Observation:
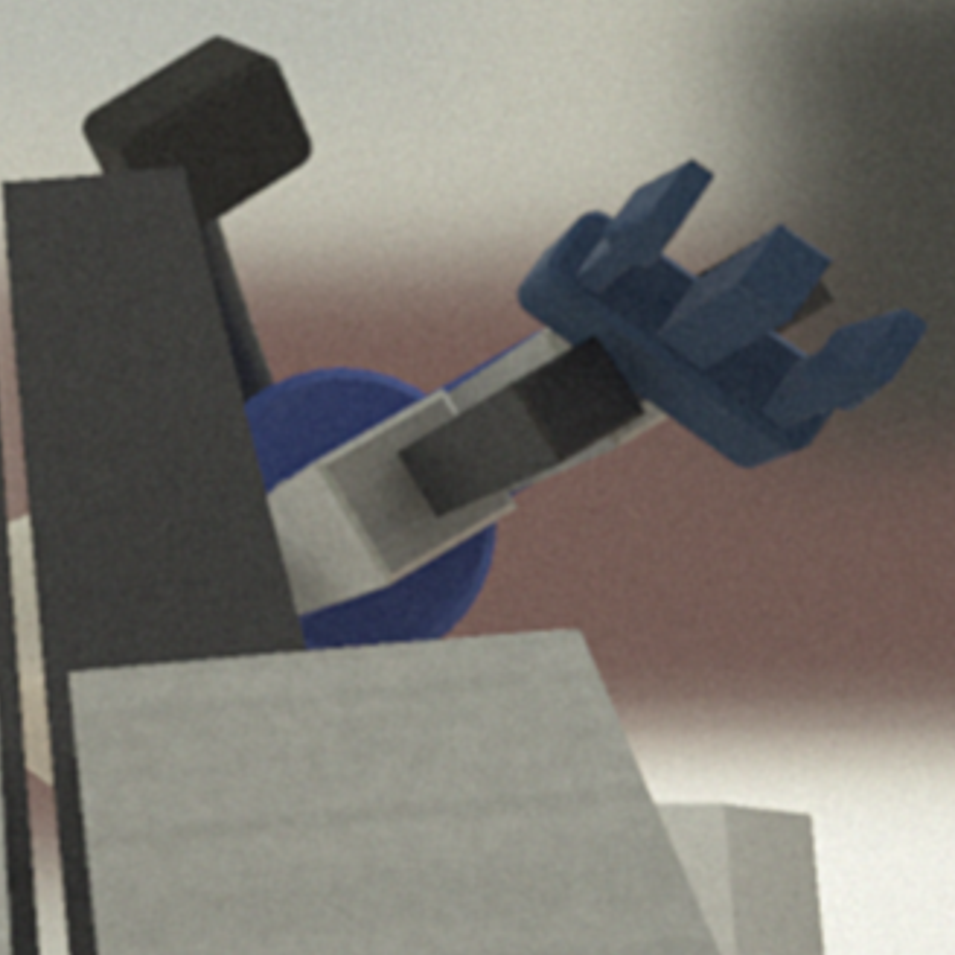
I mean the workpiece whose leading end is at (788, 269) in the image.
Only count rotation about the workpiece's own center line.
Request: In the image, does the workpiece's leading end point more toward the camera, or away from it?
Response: toward

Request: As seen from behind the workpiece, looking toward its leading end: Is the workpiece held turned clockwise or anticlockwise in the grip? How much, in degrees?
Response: 22° clockwise

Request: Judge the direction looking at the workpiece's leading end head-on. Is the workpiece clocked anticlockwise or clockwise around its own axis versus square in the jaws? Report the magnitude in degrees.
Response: 22° anticlockwise
